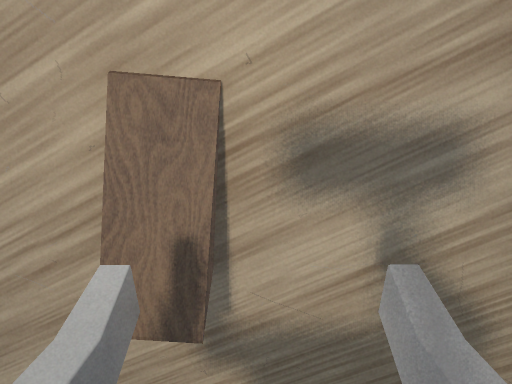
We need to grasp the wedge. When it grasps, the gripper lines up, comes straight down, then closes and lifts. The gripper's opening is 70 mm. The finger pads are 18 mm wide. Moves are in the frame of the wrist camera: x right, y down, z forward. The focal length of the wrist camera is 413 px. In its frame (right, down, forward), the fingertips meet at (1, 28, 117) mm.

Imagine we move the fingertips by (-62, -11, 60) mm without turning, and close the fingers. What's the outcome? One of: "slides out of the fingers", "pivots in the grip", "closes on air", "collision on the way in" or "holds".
collision on the way in
